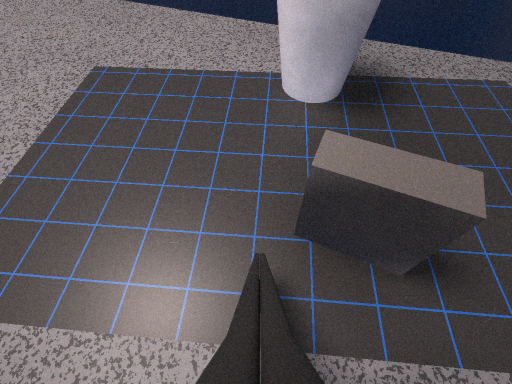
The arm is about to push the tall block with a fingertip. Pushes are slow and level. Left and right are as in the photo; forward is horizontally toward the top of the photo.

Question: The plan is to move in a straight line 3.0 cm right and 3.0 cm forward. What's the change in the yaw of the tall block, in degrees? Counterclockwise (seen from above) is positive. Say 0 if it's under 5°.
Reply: -16

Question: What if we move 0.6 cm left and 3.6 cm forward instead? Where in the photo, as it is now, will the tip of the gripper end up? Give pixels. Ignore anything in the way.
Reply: (249, 202)
